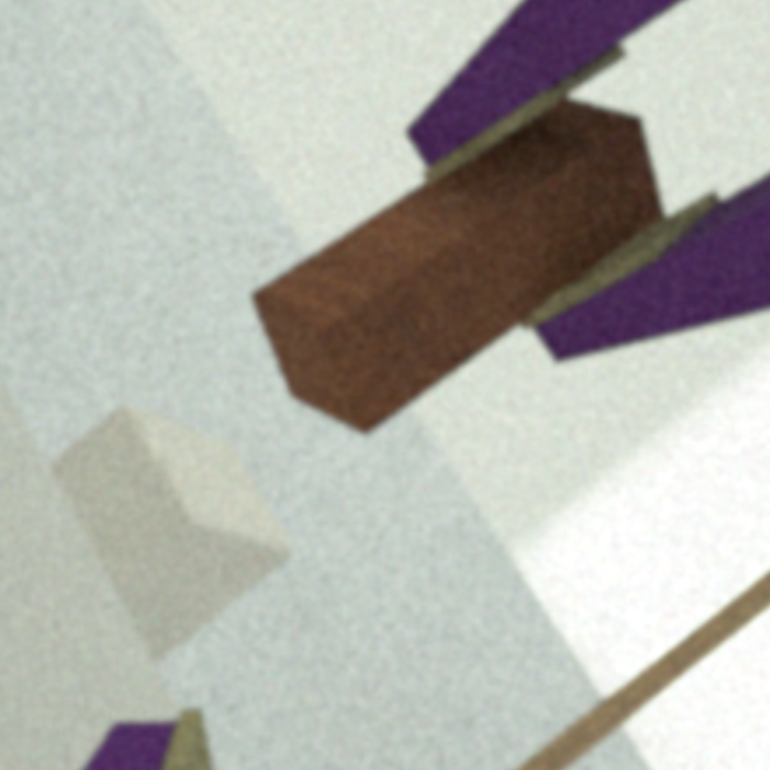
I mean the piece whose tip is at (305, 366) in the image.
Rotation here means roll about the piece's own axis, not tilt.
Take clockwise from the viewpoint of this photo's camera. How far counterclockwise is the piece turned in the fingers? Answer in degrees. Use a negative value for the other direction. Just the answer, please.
-31
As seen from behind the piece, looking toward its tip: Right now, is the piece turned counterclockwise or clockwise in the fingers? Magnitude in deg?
counterclockwise, 31°
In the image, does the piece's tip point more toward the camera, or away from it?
toward
